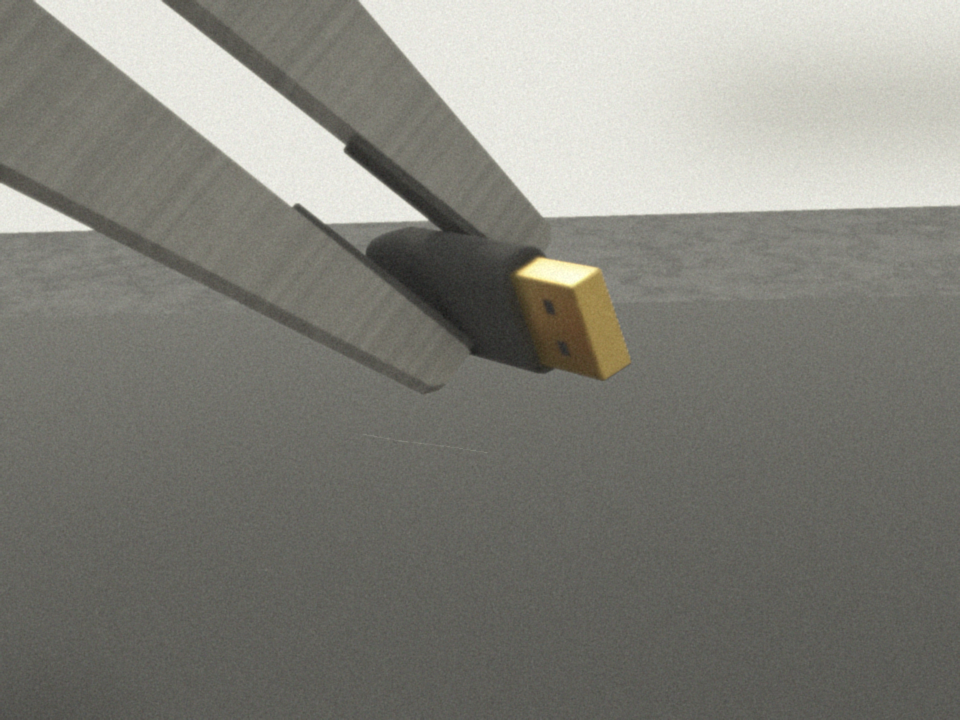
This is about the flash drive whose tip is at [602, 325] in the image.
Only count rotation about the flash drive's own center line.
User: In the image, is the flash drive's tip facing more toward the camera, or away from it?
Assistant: toward

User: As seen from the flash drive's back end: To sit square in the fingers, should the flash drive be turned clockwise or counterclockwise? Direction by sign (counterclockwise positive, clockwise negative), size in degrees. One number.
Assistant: -18.7

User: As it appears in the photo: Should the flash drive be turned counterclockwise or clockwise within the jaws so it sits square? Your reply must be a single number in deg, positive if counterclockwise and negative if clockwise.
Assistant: +18.7

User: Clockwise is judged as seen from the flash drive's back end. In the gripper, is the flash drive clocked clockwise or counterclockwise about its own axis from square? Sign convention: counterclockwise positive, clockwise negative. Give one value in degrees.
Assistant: +18.7
